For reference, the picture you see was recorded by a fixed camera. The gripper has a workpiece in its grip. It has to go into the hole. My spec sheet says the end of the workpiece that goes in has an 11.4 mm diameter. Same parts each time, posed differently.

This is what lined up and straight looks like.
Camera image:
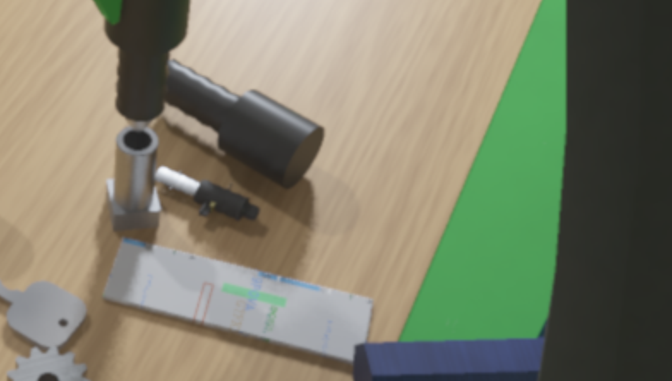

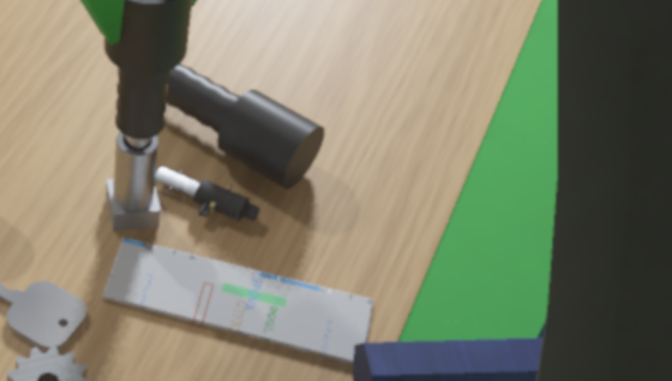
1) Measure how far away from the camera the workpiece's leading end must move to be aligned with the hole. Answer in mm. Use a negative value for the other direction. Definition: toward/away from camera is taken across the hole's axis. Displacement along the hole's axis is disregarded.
2.3
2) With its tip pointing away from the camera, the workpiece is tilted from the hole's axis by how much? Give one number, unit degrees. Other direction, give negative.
0
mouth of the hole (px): (137, 139)
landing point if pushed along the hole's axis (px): (138, 144)
